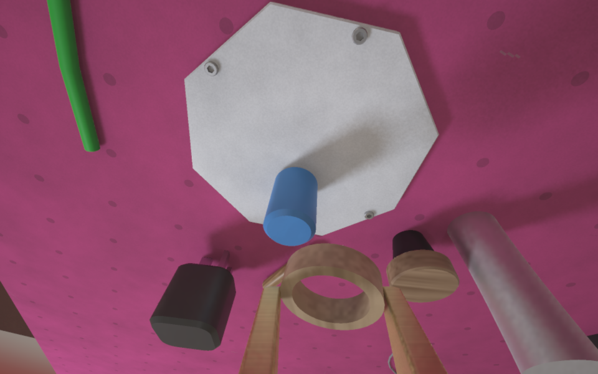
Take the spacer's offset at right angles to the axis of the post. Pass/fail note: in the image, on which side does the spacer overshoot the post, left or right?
Right

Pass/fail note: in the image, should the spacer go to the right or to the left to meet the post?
To the left

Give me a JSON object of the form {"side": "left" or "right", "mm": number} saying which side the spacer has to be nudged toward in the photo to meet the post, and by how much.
{"side": "left", "mm": 17.9}

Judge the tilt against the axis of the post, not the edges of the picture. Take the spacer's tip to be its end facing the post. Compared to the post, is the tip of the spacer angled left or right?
Right.

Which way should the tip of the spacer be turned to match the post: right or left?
Left

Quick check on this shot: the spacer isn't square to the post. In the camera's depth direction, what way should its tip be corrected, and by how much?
Toward the camera, 5°

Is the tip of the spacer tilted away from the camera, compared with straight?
Yes
